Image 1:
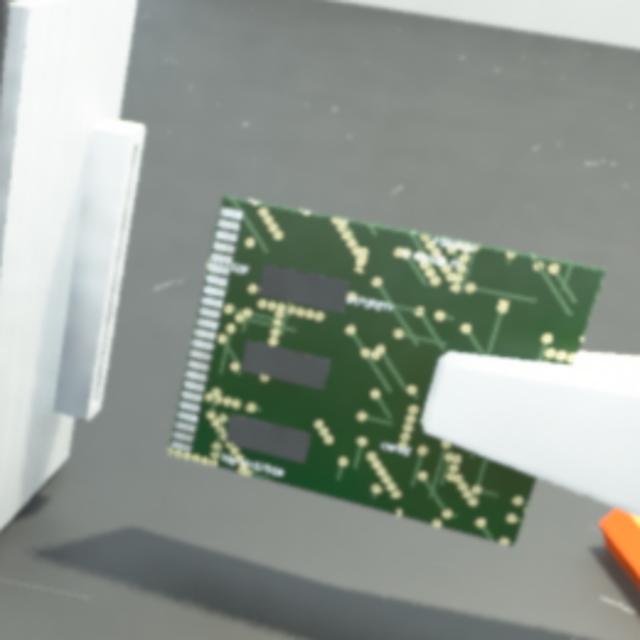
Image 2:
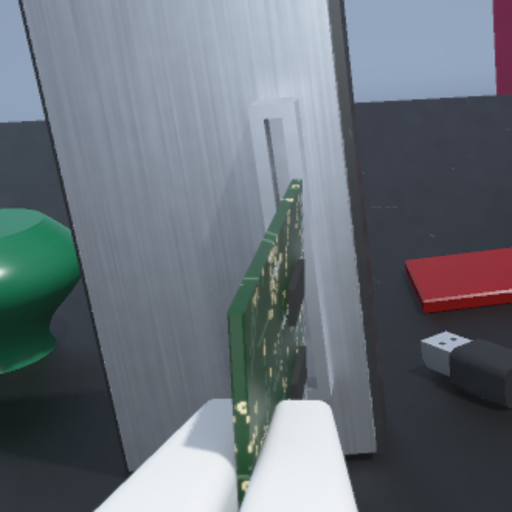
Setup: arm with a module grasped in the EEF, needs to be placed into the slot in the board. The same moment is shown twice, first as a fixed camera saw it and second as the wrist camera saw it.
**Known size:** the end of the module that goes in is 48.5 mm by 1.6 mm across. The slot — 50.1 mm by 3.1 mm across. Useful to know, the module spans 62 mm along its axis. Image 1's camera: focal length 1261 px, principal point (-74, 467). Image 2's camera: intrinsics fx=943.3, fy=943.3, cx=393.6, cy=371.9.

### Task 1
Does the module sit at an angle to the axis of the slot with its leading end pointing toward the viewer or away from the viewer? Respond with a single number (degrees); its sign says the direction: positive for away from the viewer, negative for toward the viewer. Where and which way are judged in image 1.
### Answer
0
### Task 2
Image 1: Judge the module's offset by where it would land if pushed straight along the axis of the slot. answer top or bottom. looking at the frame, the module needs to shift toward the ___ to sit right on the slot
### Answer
top
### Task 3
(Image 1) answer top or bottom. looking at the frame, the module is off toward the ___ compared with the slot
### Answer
bottom
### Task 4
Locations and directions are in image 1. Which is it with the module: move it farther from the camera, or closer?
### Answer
Move it closer to the camera, 4.2 mm.
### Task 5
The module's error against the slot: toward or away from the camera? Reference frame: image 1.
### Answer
Away
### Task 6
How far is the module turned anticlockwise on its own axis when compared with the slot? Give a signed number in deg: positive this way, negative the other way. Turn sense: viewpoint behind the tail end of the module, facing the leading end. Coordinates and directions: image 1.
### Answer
-6
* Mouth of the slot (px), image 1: (114, 280)
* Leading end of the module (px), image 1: (194, 329)
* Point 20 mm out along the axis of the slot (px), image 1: (221, 304)
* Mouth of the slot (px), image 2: (292, 262)
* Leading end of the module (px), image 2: (300, 325)
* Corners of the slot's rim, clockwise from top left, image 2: (263, 119), (281, 117), (317, 389), (301, 390)
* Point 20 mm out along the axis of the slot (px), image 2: (279, 298)
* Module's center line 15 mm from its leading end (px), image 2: (291, 360)
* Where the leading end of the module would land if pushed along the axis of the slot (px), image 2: (308, 295)
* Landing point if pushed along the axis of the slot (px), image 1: (113, 310)
